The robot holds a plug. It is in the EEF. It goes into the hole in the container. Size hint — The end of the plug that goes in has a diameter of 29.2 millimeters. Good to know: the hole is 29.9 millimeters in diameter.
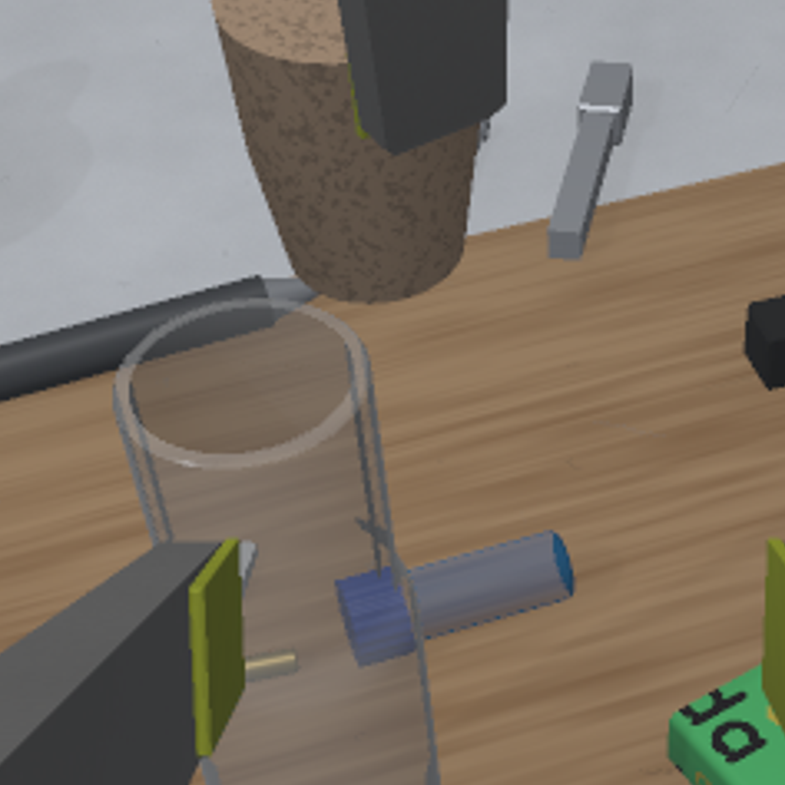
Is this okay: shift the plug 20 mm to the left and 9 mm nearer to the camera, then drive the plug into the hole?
Not yet. Swing the plug's back end 3° further from the camera, pivoting on its lower end. Then make that move, and push it straight in.
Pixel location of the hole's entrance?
(241, 377)
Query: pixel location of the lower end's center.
(376, 245)
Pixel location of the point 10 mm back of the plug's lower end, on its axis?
(369, 183)
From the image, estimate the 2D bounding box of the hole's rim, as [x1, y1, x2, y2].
[129, 306, 353, 454]
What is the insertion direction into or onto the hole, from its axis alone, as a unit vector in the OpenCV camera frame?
[0.04, 0.67, 0.75]
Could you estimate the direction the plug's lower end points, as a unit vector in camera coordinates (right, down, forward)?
[0.04, 0.63, 0.78]
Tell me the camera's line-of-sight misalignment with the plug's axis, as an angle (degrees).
52
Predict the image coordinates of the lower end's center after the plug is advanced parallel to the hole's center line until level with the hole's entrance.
(384, 313)
